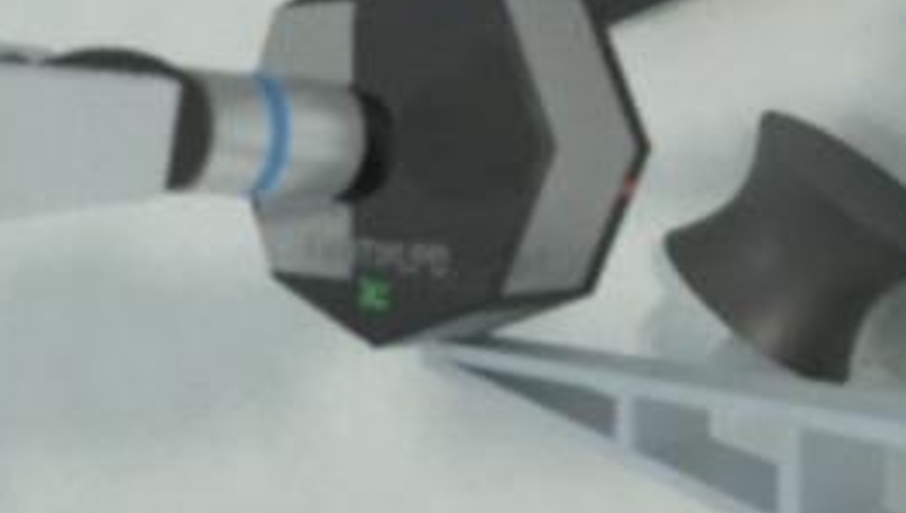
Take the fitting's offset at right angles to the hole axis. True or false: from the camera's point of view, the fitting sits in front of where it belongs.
True

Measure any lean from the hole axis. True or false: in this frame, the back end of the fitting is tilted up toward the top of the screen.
True

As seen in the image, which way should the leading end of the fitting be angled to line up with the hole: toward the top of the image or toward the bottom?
top

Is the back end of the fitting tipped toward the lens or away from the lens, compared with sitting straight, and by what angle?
Away from the lens, 9°

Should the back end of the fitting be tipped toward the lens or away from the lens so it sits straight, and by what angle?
Toward the lens, 9°
